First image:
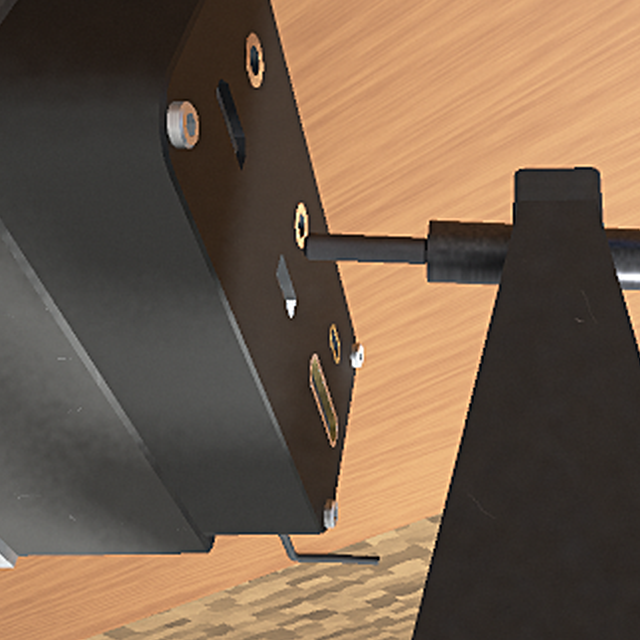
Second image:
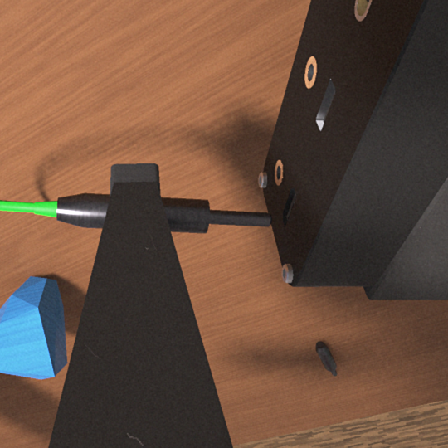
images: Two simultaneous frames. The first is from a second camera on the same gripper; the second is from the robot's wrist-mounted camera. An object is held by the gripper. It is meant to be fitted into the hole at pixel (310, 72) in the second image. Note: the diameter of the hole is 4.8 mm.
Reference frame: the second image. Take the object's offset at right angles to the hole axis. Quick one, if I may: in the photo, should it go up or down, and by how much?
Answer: Up, 40.4 mm

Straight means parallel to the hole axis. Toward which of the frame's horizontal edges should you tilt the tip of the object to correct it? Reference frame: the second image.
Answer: Toward the top edge

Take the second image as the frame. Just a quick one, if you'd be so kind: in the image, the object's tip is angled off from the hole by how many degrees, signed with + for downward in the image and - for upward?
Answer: +3°

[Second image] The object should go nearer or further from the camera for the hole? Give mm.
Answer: Further, 6.5 mm.

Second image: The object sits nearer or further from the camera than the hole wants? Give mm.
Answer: Nearer, 6.5 mm.

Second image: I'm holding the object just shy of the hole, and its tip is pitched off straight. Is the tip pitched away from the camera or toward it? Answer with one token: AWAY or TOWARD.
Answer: AWAY

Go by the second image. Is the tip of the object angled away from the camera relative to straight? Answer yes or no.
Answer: yes
